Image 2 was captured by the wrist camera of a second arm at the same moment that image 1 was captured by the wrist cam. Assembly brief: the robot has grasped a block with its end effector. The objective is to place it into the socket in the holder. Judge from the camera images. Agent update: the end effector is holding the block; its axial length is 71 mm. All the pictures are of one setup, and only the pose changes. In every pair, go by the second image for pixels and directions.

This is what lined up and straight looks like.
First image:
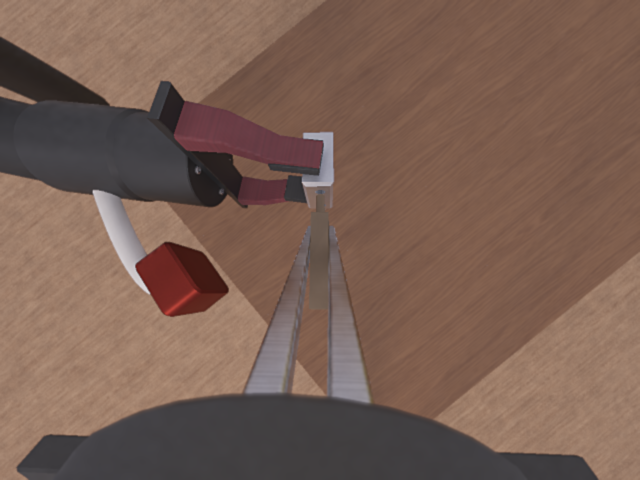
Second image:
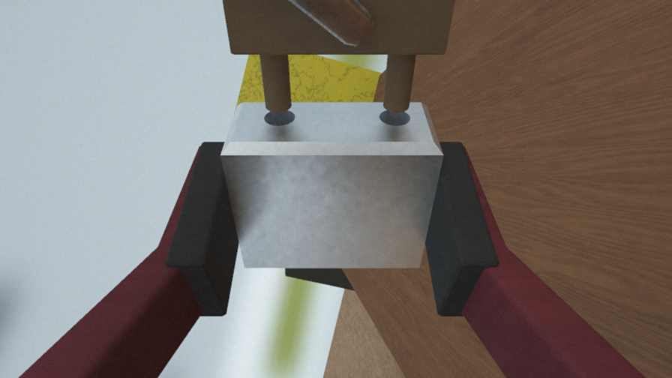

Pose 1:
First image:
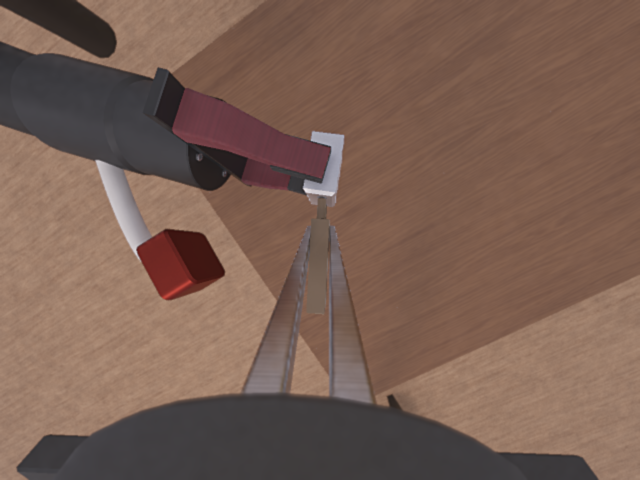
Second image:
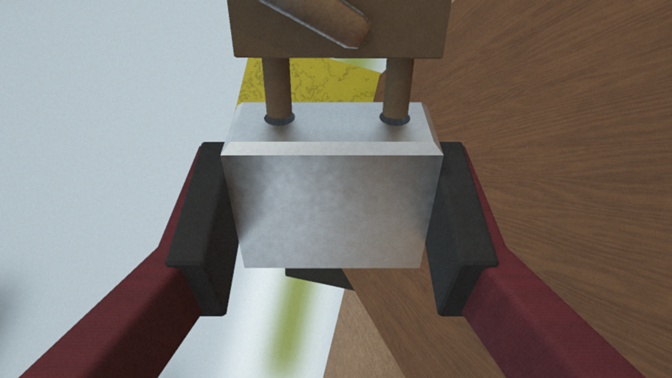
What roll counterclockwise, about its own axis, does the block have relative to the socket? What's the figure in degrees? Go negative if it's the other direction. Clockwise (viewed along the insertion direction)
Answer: 0
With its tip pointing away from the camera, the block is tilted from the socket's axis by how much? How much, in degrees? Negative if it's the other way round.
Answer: -6
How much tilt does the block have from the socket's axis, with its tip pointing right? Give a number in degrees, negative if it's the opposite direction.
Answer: 0
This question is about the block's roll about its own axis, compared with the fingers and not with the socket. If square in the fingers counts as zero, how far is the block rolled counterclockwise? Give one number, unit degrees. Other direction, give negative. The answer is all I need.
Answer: 1
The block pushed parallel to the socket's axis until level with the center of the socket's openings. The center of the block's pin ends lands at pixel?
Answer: (337, 117)
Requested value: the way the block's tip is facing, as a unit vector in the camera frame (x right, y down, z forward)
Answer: [0.00, 0.82, 0.57]
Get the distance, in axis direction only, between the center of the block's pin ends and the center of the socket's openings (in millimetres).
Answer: 0.4 mm

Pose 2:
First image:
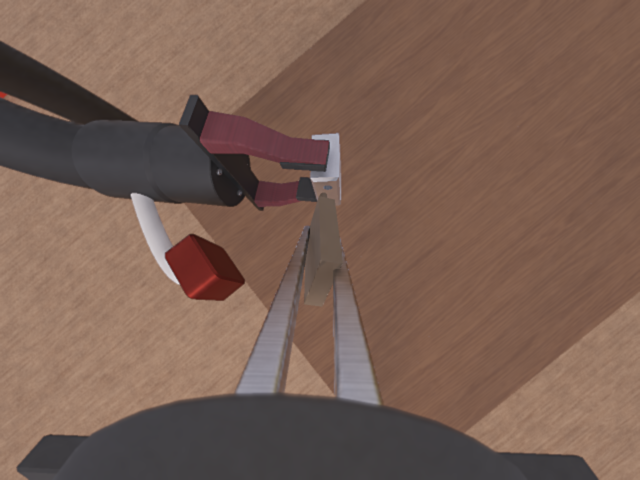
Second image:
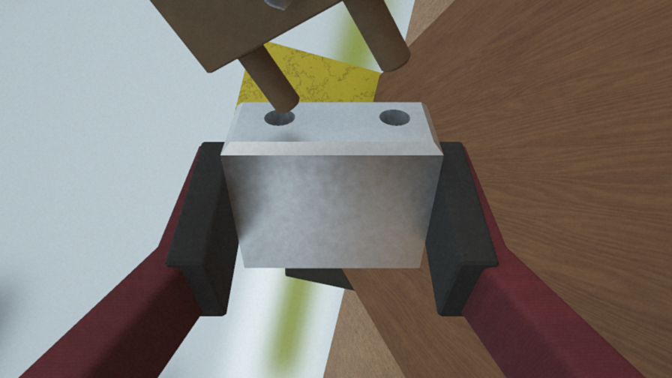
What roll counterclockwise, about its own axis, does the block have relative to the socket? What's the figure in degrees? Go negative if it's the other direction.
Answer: -22
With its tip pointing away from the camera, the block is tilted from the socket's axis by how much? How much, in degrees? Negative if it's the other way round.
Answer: -6
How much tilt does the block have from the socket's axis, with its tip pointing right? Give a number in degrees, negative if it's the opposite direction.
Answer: 32
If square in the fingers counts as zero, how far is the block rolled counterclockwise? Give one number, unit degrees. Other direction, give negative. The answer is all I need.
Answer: -16
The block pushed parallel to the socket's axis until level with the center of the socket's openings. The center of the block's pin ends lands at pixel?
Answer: (338, 137)
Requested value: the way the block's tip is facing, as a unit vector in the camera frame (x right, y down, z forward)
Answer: [0.52, 0.71, 0.47]
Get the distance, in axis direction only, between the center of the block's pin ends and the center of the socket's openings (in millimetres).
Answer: 10.8 mm
